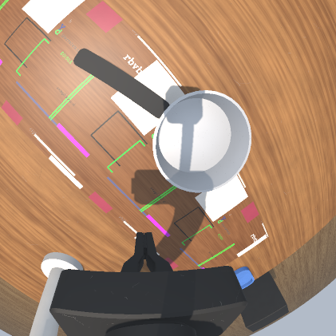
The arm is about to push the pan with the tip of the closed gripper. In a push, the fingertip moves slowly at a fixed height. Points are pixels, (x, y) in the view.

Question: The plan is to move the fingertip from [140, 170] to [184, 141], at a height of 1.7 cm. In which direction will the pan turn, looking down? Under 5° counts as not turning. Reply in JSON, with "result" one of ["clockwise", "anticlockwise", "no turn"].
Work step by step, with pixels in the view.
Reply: In the view, it goes mostly right.
The center of mass is at [193, 134].
The push's line passes through the center of mass.
Pushing right, through the center of mass, slides it with almost no turn.
Answer: {"result": "no turn"}
